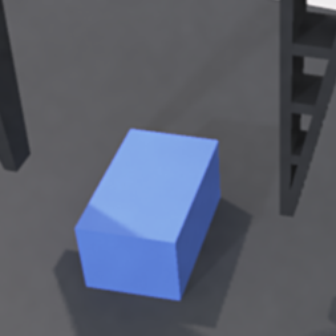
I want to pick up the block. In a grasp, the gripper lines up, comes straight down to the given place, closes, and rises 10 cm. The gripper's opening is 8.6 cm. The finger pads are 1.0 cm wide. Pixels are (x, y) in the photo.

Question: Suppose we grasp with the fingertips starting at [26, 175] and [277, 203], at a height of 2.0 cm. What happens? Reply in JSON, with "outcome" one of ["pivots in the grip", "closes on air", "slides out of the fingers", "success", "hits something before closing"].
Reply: {"outcome": "success"}
